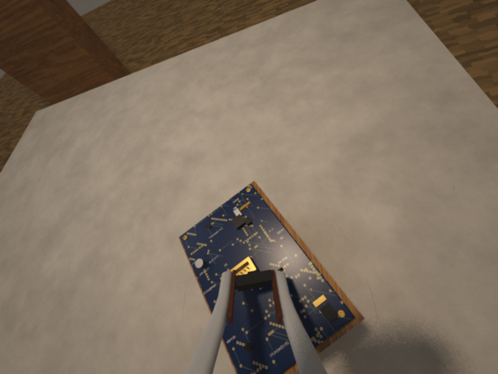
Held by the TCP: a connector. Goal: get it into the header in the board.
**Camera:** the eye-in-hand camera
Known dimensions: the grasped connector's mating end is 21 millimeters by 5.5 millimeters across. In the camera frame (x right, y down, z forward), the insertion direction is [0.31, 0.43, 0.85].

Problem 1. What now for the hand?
Tilt the connector's tail end 15 deg down in the image and 16 deg away from the camera, pivoting on its leading end. Twist it 21 deg counterclockwise, as seen from its tail end. Shift the connector 5.1 mm up in the image and 14.8 mm away from the camera. Then push it straight in.

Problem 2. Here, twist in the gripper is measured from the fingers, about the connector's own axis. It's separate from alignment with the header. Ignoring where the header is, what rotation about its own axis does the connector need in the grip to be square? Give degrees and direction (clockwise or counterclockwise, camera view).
10° clockwise

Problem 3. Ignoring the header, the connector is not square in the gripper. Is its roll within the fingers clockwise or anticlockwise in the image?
Anticlockwise
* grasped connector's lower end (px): (253,284)
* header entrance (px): (237,273)
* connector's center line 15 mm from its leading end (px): (253,277)
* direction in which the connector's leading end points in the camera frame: [0.00, 0.63, 0.78]
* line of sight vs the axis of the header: 21 deg
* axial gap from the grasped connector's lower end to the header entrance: 7.7 mm
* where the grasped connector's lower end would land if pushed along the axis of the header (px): (256,284)
